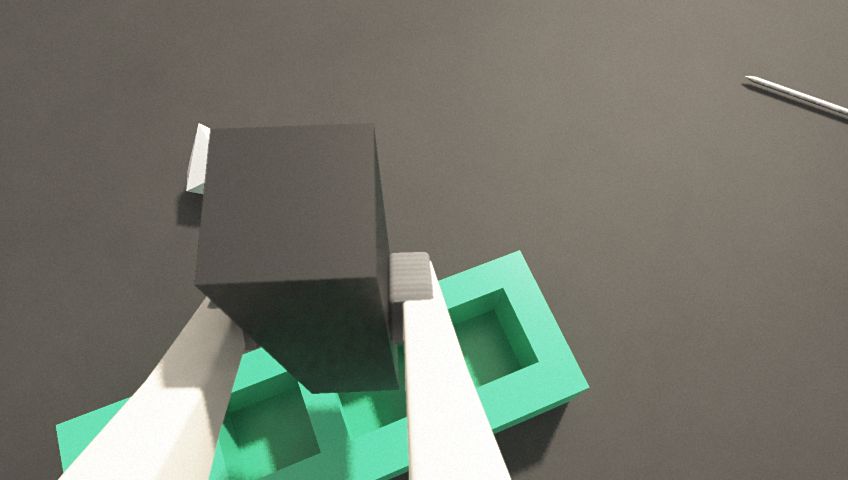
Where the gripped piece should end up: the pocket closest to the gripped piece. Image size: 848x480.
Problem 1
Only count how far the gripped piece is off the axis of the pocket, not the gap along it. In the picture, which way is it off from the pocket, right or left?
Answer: left

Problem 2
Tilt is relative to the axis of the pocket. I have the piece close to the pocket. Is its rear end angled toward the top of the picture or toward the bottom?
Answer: Bottom

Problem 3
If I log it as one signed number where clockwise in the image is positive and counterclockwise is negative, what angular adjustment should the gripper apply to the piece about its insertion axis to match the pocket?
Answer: -19°

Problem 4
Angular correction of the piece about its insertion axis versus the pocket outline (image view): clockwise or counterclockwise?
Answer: counterclockwise

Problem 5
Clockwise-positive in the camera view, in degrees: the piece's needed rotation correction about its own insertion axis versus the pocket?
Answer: -19°

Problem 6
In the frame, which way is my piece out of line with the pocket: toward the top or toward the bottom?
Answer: top

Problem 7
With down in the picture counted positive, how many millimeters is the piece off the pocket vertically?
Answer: -3 mm
